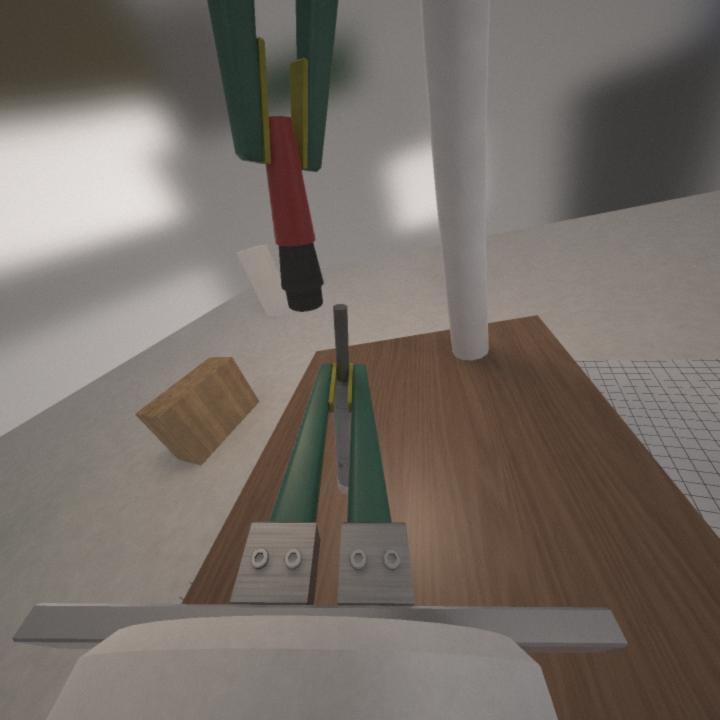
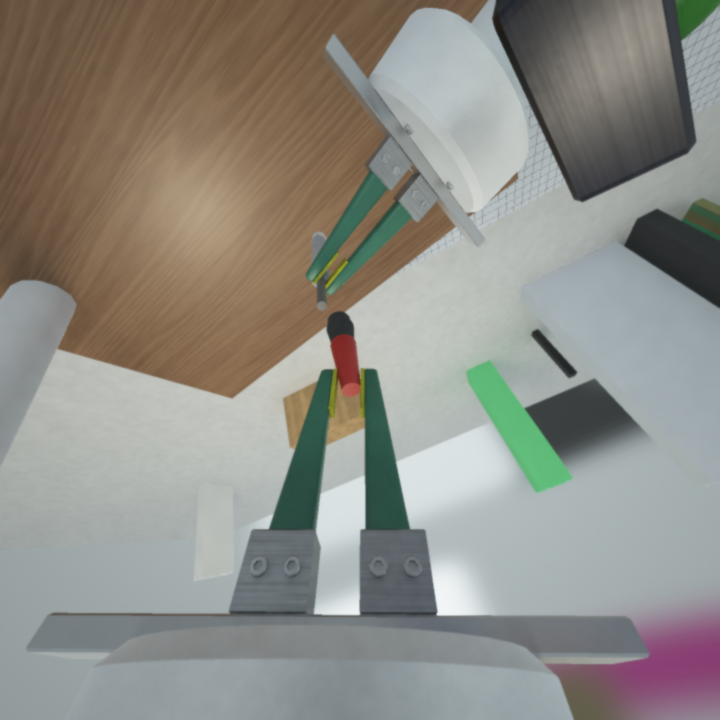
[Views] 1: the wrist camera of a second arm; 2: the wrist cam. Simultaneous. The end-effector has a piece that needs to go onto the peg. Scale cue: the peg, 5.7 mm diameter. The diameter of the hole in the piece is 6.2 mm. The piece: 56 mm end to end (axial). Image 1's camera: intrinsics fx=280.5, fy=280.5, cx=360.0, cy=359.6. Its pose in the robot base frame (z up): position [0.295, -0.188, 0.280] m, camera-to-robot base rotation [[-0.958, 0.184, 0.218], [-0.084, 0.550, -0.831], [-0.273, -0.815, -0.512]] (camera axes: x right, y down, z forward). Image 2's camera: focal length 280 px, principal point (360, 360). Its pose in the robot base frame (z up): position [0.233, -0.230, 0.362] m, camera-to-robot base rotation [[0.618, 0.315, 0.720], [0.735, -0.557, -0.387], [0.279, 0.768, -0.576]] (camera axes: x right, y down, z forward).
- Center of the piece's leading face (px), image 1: (306, 304)
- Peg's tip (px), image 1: (340, 307)
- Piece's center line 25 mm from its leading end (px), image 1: (294, 236)
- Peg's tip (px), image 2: (322, 306)
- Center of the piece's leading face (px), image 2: (338, 321)
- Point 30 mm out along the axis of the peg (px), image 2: (323, 336)
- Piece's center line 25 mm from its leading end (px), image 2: (343, 347)
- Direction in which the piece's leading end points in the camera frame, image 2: [-0.16, -0.64, 0.75]
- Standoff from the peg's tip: 0.4 mm
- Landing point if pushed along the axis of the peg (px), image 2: (338, 320)
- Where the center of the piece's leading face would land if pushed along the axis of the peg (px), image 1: (306, 305)

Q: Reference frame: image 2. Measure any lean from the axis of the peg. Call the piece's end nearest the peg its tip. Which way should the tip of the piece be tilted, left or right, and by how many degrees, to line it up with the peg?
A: Right, 2 degrees

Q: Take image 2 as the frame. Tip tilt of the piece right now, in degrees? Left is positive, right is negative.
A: +2°

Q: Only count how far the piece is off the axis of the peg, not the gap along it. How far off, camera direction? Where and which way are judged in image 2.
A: 10.3 mm too far from the camera.

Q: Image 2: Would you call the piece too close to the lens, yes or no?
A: No

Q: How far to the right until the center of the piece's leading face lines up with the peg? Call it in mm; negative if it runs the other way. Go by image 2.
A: -8.8

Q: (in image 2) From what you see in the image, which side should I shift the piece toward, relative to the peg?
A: The left

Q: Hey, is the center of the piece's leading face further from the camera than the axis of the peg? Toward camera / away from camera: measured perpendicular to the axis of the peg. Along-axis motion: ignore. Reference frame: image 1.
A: Yes
